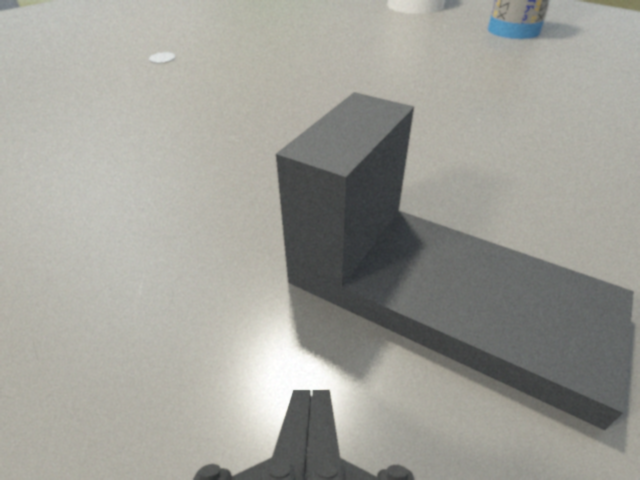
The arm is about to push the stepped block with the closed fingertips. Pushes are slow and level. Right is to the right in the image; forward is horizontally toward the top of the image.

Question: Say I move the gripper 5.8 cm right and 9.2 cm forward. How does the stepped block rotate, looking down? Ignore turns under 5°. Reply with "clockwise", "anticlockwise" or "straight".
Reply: anticlockwise

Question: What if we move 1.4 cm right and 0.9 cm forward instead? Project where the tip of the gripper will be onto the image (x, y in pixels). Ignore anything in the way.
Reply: (353, 391)

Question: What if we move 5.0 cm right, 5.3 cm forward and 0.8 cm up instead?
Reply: (433, 278)
